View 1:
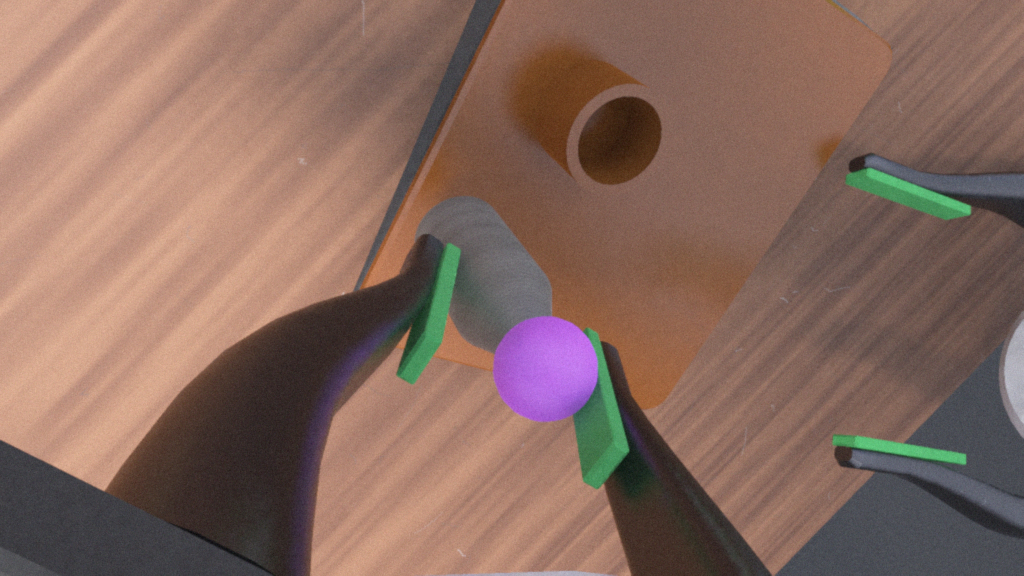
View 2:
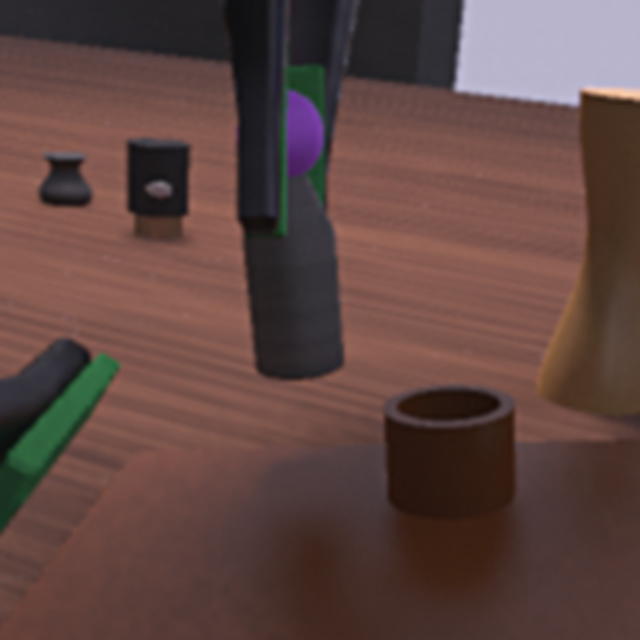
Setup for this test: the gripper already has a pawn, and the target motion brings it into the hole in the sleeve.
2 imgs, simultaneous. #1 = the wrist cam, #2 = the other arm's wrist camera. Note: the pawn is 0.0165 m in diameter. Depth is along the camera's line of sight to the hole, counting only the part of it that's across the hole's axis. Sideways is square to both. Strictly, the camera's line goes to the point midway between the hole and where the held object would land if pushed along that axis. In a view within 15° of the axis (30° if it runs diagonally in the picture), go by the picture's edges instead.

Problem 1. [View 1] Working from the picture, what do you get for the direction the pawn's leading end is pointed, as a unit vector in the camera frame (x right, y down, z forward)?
[-0.36, -0.51, 0.78]

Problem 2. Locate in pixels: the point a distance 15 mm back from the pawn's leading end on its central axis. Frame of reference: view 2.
(293, 286)

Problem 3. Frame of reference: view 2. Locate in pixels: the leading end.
(300, 367)

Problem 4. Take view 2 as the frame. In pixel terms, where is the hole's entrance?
(448, 404)

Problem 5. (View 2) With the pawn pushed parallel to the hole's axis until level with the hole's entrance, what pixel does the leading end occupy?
(300, 371)

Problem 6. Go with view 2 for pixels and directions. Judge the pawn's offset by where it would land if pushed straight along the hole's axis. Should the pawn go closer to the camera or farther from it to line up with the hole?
Closer

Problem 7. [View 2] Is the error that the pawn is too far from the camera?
Yes

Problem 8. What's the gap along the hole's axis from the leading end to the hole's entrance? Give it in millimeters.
0.8 mm

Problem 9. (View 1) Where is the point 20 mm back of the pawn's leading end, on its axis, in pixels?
(495, 292)

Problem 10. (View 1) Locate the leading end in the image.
(457, 236)

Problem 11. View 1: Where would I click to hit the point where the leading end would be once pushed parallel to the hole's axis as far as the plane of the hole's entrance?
(456, 234)

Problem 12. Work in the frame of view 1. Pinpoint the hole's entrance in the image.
(620, 141)
